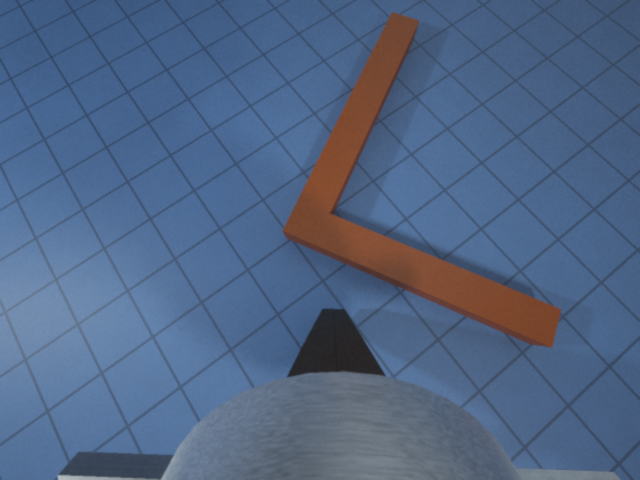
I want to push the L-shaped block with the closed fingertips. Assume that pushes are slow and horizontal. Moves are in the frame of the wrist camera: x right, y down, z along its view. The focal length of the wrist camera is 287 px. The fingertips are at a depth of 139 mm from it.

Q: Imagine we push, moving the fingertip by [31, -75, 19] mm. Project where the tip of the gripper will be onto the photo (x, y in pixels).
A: [388, 172]

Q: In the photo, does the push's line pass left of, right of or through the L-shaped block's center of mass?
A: Through it

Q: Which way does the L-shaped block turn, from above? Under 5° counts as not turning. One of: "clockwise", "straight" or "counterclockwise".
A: straight
